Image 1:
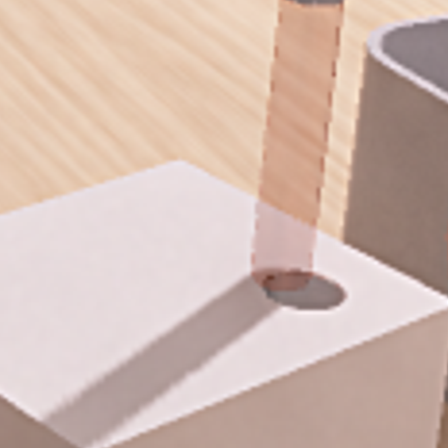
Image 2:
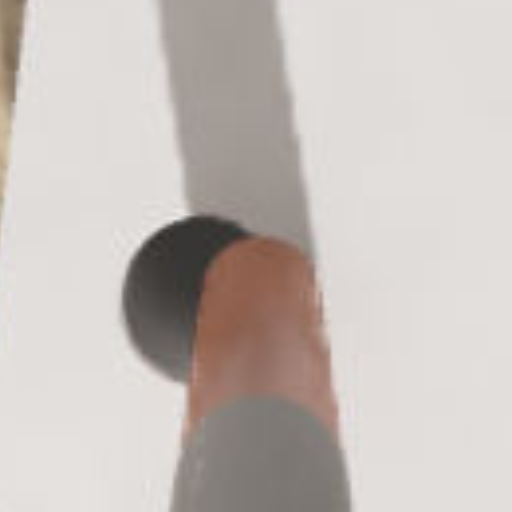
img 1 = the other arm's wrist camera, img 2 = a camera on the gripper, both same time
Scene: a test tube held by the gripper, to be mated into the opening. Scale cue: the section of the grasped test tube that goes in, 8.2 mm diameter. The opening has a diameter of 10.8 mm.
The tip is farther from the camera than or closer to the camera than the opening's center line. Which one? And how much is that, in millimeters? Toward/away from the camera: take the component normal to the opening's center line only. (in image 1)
2.2 mm farther
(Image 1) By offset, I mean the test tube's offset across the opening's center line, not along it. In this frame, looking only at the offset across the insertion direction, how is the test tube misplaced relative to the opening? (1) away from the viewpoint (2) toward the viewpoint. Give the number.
1
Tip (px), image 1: [279, 278]
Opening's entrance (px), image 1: [304, 290]
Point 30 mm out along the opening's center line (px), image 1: [329, 86]
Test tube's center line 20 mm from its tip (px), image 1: [295, 145]
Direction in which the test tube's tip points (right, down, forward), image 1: [-0.08, 0.94, 0.33]
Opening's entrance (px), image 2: [201, 298]
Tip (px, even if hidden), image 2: [261, 295]
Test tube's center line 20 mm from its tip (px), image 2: [261, 371]
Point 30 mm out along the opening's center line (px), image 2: [183, 422]
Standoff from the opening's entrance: 0.2 mm
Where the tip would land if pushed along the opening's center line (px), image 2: [261, 295]
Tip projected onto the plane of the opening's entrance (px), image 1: [279, 279]
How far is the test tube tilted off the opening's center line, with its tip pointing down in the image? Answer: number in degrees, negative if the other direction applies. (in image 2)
0
